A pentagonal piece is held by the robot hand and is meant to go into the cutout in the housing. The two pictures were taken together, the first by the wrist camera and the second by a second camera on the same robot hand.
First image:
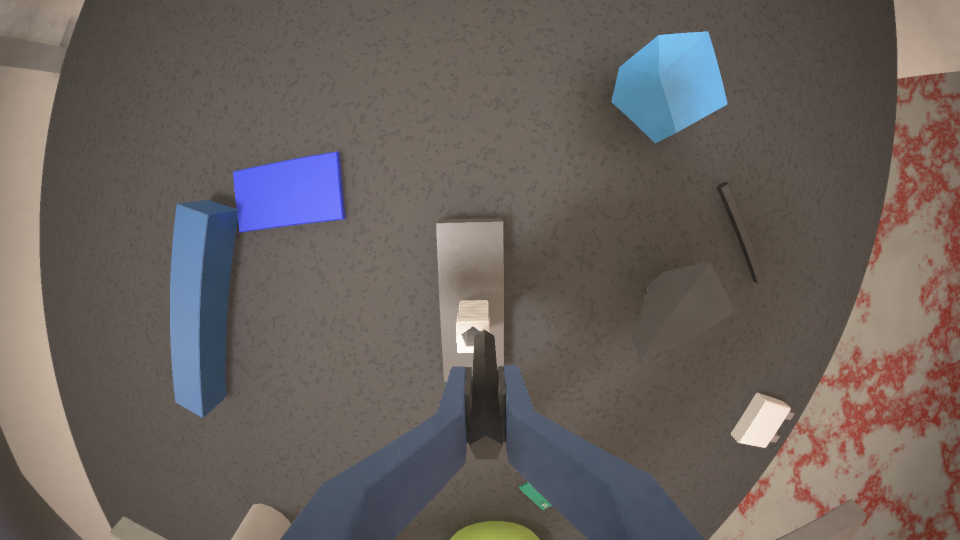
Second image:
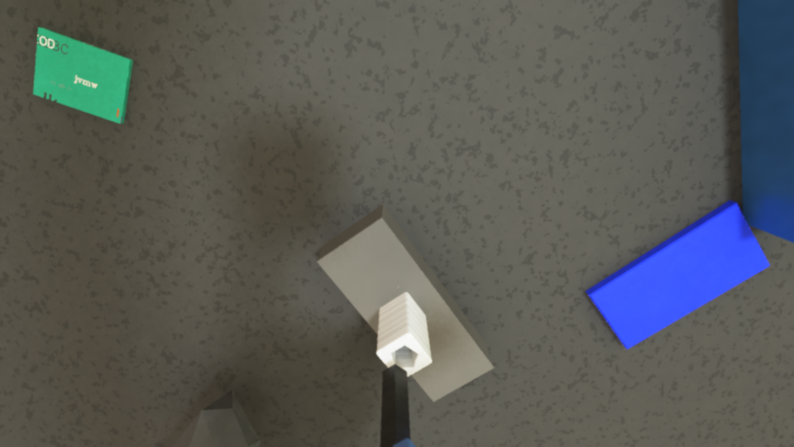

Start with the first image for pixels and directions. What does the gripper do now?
Move the pentagonal piece 4.6 mm to the left and 1.2 mm further from the camera. Then guide it straight in.
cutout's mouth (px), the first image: (473, 337)
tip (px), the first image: (484, 339)
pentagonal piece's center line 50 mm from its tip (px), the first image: (485, 410)
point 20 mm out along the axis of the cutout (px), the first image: (472, 359)
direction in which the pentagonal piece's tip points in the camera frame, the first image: [0.01, -0.22, 0.97]
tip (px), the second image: (394, 374)
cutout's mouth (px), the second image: (404, 358)
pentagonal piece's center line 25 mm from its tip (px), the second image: (395, 436)
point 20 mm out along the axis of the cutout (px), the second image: (406, 402)
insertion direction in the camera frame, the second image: [-0.01, -0.32, 0.95]
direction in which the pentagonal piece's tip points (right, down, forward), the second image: [-0.01, -0.32, 0.95]
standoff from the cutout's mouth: 3.8 mm
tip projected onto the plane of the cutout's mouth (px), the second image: (394, 366)
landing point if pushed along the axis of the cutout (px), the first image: (484, 335)
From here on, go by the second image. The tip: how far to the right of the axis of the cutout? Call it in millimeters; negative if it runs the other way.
-3.2
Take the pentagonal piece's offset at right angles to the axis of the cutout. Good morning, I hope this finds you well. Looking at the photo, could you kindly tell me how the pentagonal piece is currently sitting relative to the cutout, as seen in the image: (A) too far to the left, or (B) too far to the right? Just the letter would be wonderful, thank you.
A
